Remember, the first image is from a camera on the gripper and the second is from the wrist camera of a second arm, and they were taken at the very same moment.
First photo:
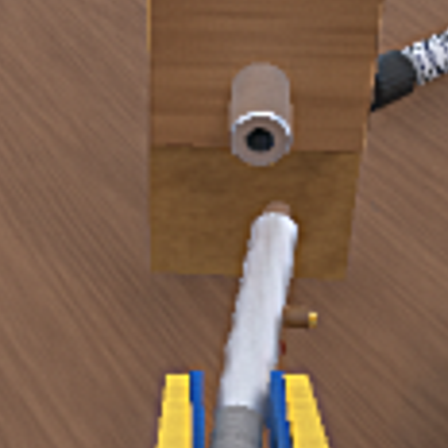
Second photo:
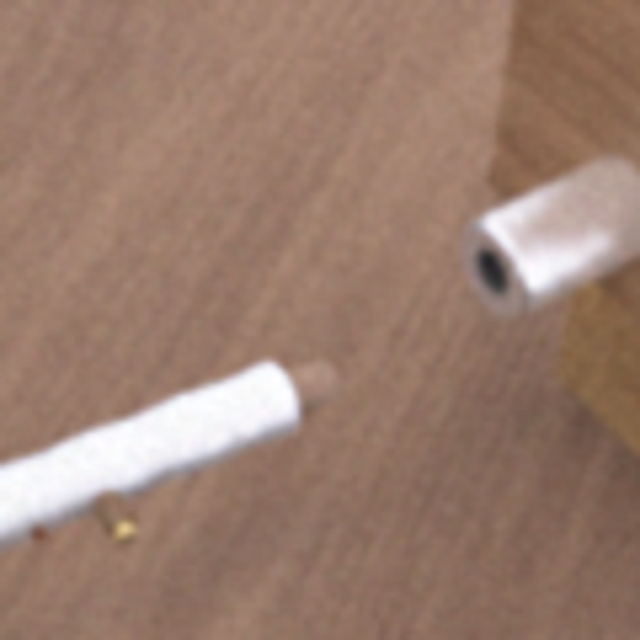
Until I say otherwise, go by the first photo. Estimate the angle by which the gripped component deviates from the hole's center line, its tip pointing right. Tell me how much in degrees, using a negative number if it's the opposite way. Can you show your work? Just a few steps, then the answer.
Tip at x=278, y=212
50 mm back along its center line: x=238, y=430
If it were straight, that would be at x=279, y=436
The difference has a component of 41.3 px left
At about 7.72 px/mm, that's 41.3 / 7.72 = 5.3 mm
Its back end leans asin(5.3 / 50) = 6° that way, so its tip points right
=> 6
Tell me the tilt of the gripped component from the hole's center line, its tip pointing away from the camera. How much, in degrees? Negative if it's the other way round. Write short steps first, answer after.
If it were straight, the gripped component would be seen about 35° from end-on
It's seen about 35° from end-on
Its back end leans 35 - 35 = 0°
=> 0
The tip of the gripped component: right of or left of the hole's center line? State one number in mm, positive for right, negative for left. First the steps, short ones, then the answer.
Tip at x=278, y=212, hole at x=260, y=140
Gap along the axis ≈ 22.9 mm
Pushed straight in, it lands at x=277, y=137
Its miss has a component of 17.6 px right
Scale that way ≈ 5.7 px/mm
Offset = 17.6 / 5.7 = 3.1 mm
=> 3.1
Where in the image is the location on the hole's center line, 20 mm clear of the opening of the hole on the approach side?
x=259, y=205
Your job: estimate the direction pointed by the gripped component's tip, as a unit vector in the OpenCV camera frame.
[0.17, -0.65, 0.74]
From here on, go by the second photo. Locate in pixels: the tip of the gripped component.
x=329, y=378
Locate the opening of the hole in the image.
x=492, y=272
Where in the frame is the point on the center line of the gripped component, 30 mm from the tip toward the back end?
x=48, y=490
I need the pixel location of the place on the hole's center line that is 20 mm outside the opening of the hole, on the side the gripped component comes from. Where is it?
x=335, y=352
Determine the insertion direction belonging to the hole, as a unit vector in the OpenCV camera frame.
[0.81, -0.45, 0.38]
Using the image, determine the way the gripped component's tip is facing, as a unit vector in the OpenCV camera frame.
[0.87, -0.37, 0.33]
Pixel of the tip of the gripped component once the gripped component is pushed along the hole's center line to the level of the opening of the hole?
x=511, y=284
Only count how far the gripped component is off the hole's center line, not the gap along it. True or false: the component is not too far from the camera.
True
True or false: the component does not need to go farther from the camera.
False
